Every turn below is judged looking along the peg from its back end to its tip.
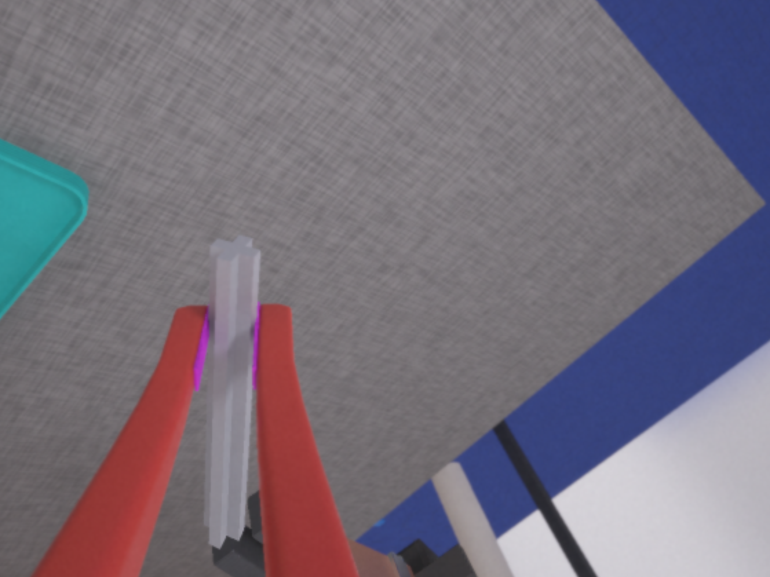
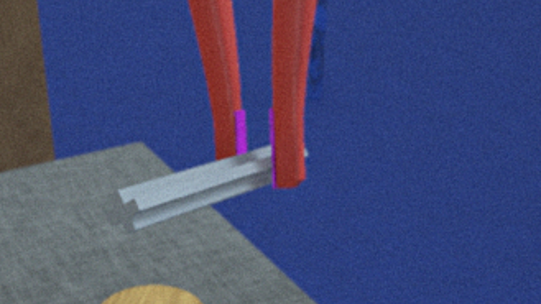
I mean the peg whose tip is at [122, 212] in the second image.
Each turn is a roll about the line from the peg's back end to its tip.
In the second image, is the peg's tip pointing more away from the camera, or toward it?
Toward
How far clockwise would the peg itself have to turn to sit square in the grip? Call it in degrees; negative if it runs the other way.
-23
